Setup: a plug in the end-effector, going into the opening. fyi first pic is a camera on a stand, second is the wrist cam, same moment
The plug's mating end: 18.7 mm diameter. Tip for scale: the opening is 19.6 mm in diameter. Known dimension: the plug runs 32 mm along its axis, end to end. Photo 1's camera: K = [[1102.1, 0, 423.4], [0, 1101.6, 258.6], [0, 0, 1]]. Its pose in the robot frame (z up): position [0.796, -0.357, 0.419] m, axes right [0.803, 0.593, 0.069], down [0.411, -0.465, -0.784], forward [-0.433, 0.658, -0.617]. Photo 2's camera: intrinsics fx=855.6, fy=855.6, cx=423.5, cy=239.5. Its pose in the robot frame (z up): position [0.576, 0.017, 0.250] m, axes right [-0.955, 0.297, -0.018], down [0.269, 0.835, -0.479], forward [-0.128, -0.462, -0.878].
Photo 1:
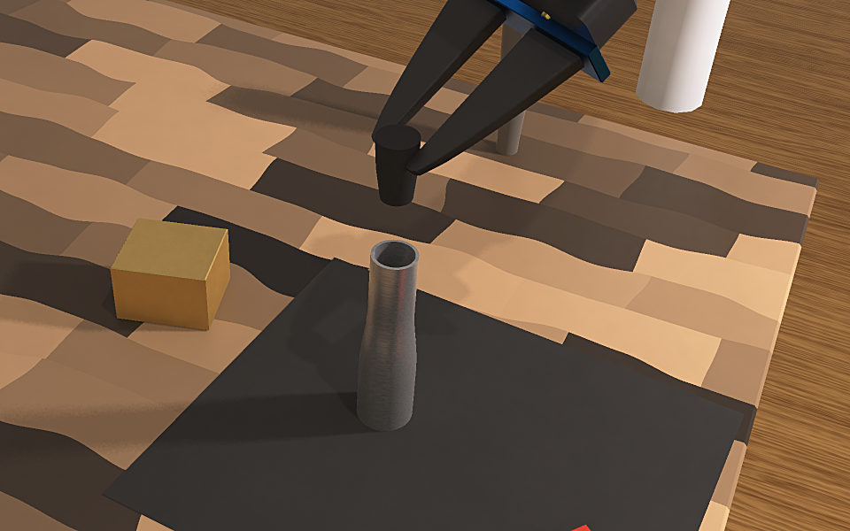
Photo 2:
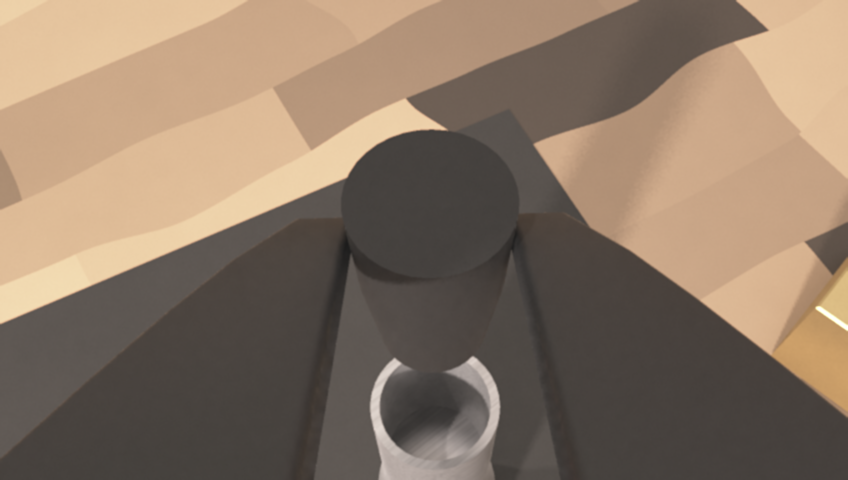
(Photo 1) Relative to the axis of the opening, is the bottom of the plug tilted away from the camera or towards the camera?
away
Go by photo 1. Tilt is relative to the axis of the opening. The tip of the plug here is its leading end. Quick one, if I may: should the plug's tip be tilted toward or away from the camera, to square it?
Toward
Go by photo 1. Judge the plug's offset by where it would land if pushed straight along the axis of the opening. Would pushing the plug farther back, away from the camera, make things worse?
No
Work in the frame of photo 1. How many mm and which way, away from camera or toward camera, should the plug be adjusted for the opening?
1 mm away from the camera.
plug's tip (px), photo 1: (396, 196)
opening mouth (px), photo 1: (394, 254)
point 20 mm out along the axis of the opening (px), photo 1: (397, 219)
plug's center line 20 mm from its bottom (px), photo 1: (397, 159)
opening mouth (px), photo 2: (435, 404)
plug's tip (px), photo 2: (432, 323)
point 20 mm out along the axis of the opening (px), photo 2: (434, 365)
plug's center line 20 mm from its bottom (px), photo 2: (431, 252)
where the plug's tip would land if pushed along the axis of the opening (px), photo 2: (434, 397)
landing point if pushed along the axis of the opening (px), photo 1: (392, 255)
